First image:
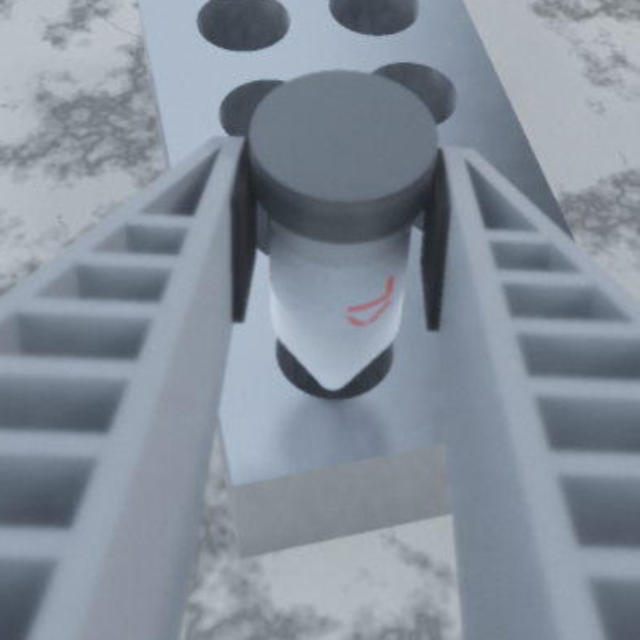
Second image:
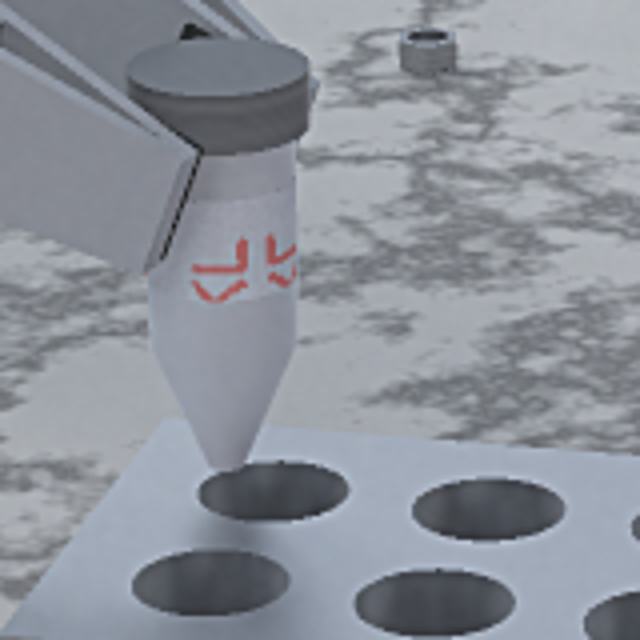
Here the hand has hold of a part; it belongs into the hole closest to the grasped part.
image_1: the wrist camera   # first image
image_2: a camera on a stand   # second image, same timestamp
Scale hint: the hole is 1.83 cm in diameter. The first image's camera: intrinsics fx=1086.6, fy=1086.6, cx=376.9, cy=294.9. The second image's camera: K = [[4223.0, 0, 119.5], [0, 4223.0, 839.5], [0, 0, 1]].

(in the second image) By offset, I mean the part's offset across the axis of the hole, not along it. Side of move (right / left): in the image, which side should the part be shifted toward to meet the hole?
Right

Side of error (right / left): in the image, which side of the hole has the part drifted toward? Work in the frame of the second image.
Left

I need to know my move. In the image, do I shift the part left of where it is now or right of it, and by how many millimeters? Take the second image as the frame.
Right of it, 6 mm

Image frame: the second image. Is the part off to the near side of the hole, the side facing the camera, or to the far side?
far
